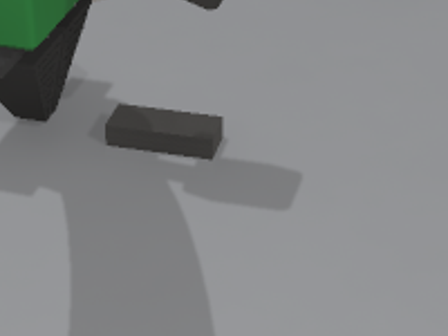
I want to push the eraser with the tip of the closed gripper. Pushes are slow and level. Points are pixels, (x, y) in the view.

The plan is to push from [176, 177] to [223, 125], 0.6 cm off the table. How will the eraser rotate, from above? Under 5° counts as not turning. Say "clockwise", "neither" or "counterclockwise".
counterclockwise
